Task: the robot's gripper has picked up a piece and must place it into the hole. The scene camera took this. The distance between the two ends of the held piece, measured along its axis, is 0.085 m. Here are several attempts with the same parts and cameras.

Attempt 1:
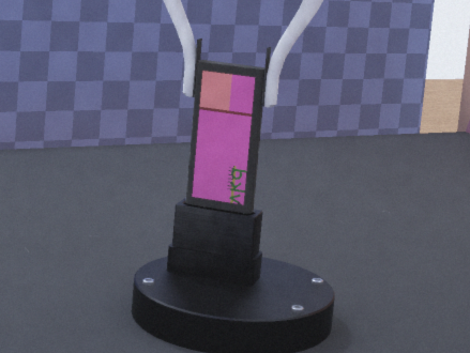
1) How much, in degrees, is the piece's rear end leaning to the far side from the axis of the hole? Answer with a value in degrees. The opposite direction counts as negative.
0
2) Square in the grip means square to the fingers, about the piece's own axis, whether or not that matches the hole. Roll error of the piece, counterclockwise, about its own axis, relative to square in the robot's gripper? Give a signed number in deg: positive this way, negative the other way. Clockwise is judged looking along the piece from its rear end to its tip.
0
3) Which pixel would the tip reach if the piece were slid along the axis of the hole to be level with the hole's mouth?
(219, 207)

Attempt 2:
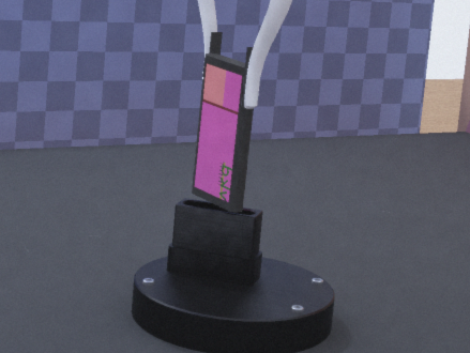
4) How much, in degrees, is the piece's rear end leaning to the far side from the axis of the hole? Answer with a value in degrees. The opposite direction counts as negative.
-3
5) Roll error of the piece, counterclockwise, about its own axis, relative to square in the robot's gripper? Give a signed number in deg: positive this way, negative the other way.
+11
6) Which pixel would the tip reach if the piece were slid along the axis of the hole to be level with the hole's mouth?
(216, 206)
